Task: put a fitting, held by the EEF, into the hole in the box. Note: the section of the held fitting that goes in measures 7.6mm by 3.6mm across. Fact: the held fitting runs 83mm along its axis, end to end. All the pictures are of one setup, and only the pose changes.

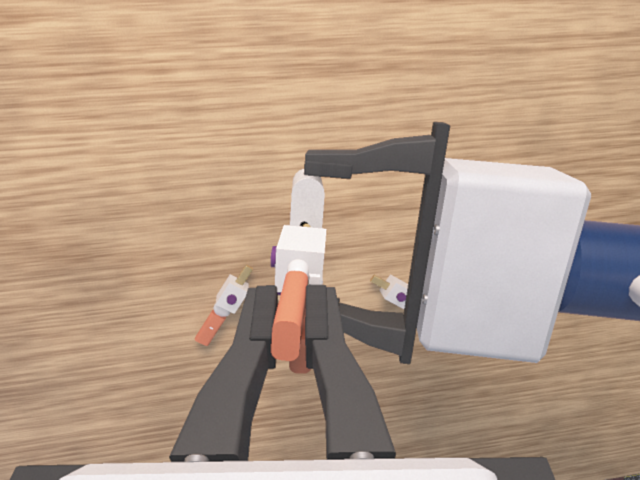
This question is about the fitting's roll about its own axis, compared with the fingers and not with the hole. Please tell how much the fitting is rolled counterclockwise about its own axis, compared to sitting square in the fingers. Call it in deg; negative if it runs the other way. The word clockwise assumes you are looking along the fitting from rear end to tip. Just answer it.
-5

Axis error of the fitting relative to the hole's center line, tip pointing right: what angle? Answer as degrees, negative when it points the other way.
5
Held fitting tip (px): (306, 231)

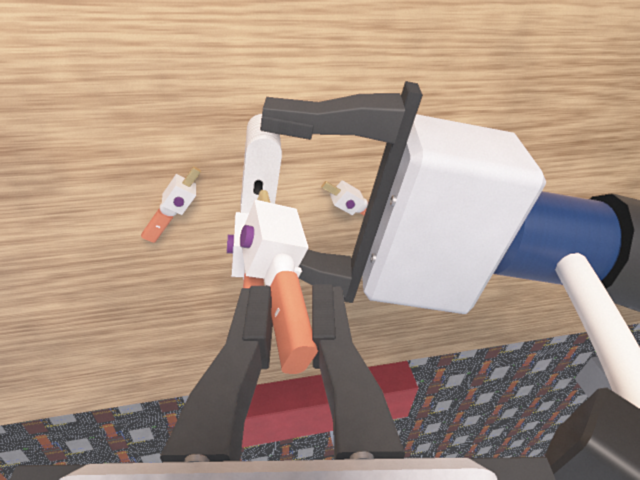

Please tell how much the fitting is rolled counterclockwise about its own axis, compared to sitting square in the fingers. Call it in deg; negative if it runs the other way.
-25

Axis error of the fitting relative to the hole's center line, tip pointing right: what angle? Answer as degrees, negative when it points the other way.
-7
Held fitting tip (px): (262, 196)

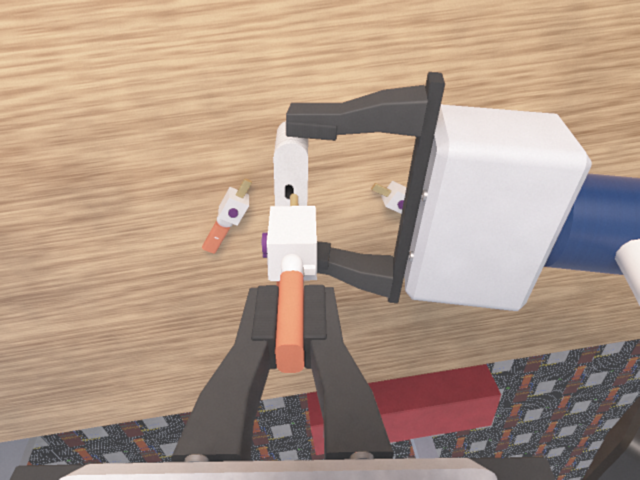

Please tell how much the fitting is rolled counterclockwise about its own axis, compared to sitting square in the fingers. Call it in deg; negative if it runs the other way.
0

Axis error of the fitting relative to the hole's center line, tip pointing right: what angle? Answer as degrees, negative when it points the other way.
0
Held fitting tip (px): (294, 200)
